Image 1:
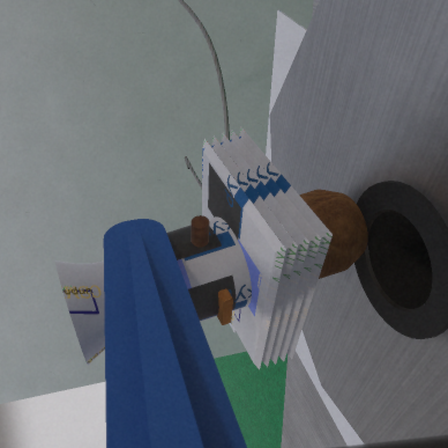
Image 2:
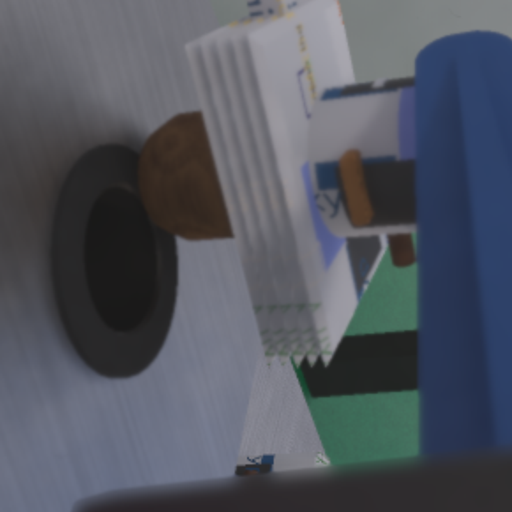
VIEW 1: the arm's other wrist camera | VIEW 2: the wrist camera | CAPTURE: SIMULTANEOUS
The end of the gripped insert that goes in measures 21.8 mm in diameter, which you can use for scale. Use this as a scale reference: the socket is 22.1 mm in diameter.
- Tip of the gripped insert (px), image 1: [344, 225]
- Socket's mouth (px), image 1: [394, 260]
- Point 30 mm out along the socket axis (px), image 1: [260, 290]
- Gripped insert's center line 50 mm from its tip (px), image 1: [158, 284]
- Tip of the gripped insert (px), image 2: [167, 178]
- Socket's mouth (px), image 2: [126, 257]
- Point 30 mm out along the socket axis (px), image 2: [314, 236]
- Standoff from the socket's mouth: 1 mm
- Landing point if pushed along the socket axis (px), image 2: [161, 179]
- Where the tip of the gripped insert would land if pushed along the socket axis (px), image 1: [348, 224]
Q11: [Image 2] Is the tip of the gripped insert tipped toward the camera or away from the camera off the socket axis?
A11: Away
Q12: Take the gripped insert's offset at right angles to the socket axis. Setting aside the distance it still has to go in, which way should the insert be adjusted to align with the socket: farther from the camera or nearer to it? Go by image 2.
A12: Nearer
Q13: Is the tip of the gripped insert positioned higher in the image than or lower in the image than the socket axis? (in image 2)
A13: Higher
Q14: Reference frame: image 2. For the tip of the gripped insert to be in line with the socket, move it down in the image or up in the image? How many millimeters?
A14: Down, 12 mm
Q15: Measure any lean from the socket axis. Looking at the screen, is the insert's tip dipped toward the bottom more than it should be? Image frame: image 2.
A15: No
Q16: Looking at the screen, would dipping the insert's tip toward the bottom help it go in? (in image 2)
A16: Yes
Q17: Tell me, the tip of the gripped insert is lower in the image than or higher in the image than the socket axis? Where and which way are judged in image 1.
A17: Higher
